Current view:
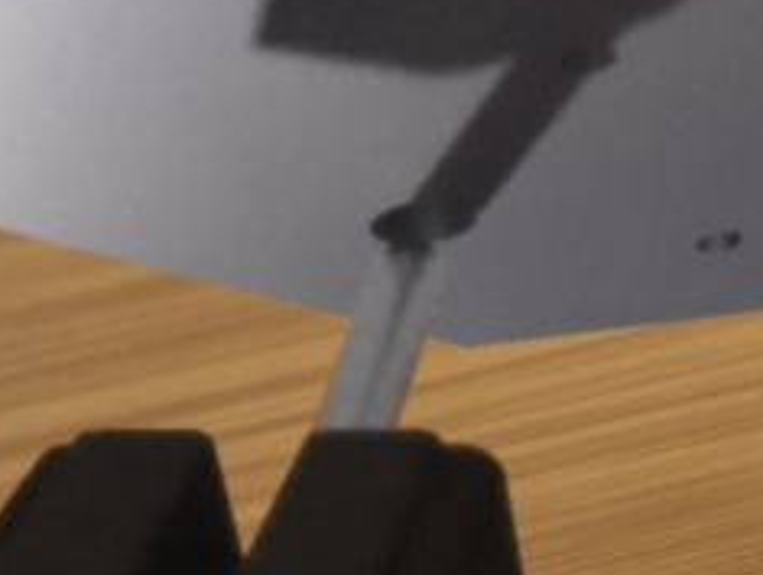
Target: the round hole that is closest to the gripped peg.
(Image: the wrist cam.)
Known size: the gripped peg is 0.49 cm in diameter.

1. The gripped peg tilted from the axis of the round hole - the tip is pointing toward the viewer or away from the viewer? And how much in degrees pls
11° away
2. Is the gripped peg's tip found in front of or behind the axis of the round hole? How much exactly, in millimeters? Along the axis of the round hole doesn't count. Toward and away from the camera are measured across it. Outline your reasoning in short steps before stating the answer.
Tip at (418, 246), round hole at (425, 222)
Gap along the axis ≈ 0.3 mm
Pushed straight in, it lands at (418, 241)
Its miss has a component of 18.5 px away from the viewer
Scale that way ≈ 6.34 px/mm
Offset = 18.5 / 6.34 = 2.9 mm
Answer: 2.9 mm behind
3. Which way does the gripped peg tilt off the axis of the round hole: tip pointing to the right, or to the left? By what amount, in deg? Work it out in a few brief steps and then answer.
Tip at (418, 246)
10 mm back along its center line: (370, 383)
If it were straight, that would be at (419, 396)
The difference has a component of 49.8 px to the left
At about 17.03 px/mm, that's 49.8 / 17.03 = 2.9 mm
Its tail end leans asin(2.9 / 10) = 17° that way, so its tip points to the right
Answer: 17° right
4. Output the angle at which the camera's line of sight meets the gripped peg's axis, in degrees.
57
